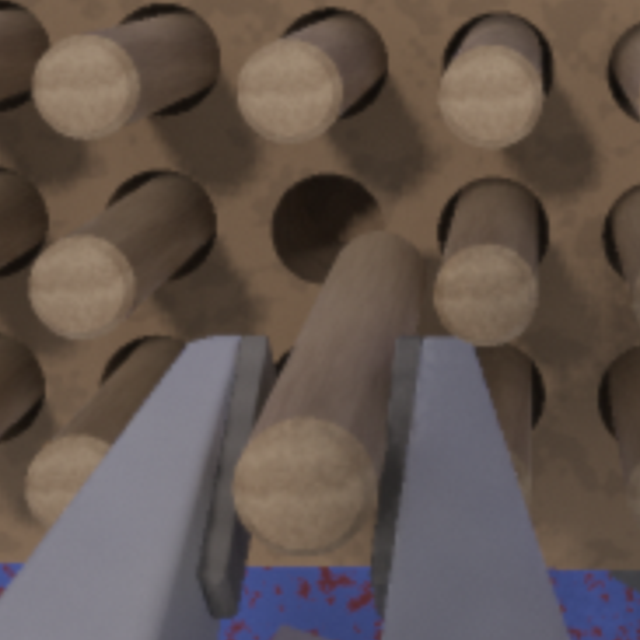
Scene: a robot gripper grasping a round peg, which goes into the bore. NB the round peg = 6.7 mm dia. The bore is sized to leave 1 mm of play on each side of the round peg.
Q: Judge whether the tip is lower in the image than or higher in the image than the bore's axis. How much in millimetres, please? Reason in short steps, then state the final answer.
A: Tip at (380, 275), bore at (327, 229)
Gap along the axis ≈ 11.6 mm
Pushed straight in, it lands at (393, 245)
Its miss has a component of 17.2 px toward the bottom of the picture
Scale that way ≈ 12.76 px/mm
Offset = 17.2 / 12.76 = 1.3 mm
Answer: 1.3 mm lower
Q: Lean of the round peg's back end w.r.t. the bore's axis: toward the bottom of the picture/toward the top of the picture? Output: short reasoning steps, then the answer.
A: Tip at (380, 275)
30 mm back along its center line: (332, 409)
If it were straight, that would be at (331, 387)
The difference has a component of 21.5 px toward the bottom of the picture
At about 18.42 px/mm, that's 21.5 / 18.42 = 1.2 mm
Its back end leans asin(1.2 / 30) = 2° that way, so its tip points toward the top of the picture
Answer: down
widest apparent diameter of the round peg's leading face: 78 px
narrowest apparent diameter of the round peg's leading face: 76 px
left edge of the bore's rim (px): (270, 229)
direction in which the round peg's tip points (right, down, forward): [-0.05, -0.07, 1.00]
